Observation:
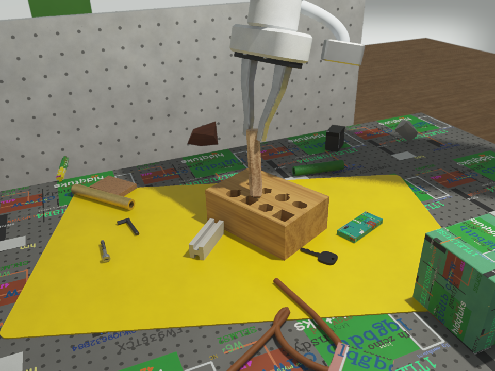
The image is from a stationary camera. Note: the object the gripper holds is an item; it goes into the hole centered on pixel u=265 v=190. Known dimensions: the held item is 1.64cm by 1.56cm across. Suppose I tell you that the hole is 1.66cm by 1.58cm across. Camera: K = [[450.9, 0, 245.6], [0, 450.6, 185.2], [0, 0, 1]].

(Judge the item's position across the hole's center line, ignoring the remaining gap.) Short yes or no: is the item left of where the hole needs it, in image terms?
Yes
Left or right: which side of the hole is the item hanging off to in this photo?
left
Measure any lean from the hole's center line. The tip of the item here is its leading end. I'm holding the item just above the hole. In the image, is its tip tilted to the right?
Yes
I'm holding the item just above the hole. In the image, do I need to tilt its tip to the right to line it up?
No
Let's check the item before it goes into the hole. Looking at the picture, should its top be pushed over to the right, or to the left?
Right
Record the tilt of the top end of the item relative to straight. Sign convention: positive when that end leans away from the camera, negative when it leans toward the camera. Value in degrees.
12°
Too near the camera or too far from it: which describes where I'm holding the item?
Too near the camera.
